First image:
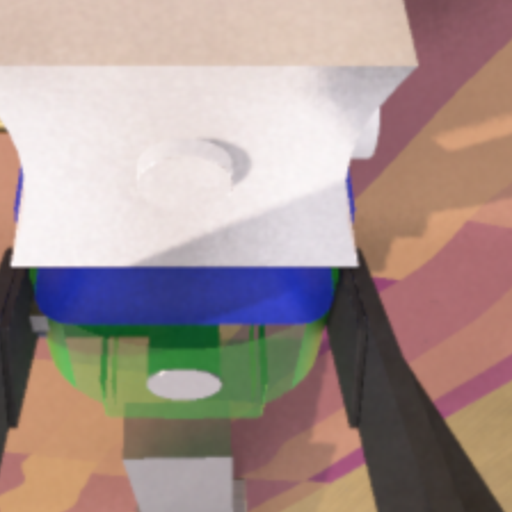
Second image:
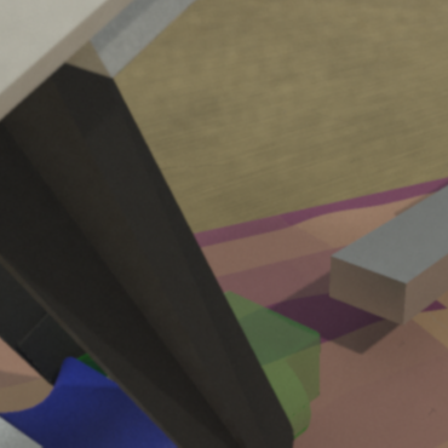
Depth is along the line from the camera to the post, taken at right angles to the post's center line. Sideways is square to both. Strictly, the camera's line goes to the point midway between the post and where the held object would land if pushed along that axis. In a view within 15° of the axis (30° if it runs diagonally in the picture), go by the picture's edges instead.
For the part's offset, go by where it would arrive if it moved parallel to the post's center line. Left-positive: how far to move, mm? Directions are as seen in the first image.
2.6 mm

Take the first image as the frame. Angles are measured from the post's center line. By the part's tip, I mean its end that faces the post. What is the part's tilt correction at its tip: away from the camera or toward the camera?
The tip needs 2° away from the camera.

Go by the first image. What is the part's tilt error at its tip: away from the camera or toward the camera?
The tip is off by 2° toward the camera.

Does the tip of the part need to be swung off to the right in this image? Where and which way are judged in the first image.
Yes.
